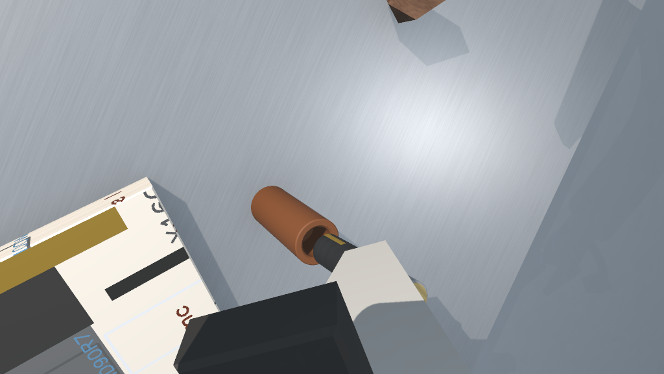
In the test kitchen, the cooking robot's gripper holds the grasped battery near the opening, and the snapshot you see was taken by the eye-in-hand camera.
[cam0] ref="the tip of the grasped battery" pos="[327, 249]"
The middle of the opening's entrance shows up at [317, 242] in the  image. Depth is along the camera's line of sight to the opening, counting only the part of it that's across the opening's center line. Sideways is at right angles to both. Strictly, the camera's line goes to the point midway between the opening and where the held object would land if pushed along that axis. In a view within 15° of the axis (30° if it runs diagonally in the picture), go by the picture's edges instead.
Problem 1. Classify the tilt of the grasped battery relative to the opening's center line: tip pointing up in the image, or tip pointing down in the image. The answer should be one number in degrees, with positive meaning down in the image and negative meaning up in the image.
3

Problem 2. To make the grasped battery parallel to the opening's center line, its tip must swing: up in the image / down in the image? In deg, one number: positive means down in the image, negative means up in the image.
-3

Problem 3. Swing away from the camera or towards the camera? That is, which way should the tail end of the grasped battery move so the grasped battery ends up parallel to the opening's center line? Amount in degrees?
3° away
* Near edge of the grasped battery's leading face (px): [316, 241]
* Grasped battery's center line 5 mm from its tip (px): [334, 253]
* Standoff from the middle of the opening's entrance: 6.2 mm
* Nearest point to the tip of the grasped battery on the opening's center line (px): [326, 249]
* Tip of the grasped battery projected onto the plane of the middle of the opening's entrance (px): [318, 242]
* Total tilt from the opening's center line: 5°
